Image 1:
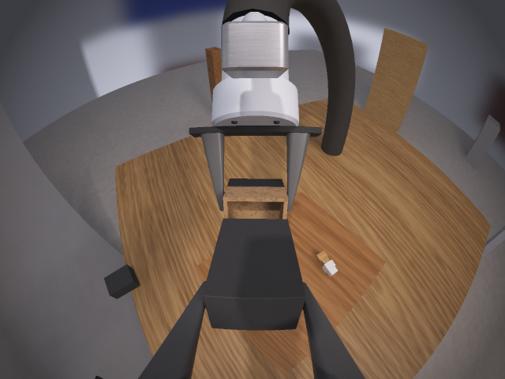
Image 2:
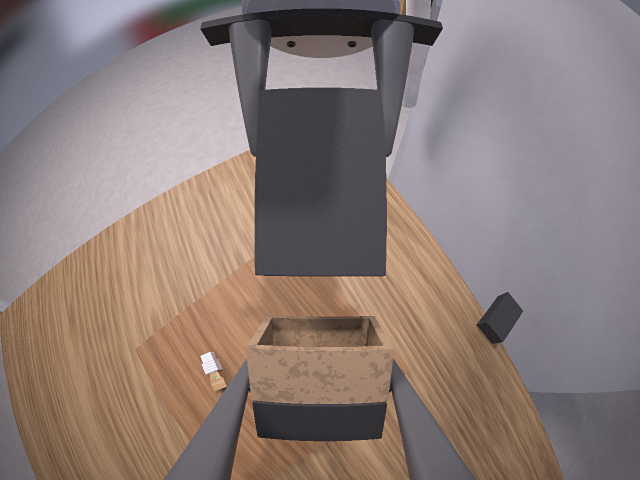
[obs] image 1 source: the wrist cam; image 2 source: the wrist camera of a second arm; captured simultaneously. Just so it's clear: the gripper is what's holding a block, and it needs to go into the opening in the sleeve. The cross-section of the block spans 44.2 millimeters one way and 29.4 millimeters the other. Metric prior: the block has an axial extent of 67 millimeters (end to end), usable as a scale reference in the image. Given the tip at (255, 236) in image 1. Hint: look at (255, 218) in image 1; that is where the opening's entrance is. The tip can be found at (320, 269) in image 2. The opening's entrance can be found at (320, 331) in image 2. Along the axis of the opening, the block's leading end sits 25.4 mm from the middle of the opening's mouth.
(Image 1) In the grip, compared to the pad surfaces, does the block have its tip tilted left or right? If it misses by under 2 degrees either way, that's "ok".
ok
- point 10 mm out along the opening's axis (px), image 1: (255, 224)
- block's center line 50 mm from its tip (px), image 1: (254, 289)
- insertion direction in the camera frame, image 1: [0.02, -0.38, 0.92]
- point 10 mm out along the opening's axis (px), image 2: (320, 308)
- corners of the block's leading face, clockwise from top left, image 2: (254, 275), (271, 264), (370, 264), (385, 276)
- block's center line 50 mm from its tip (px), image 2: (321, 142)
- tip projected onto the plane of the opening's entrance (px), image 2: (320, 331)
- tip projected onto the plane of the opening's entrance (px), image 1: (255, 218)
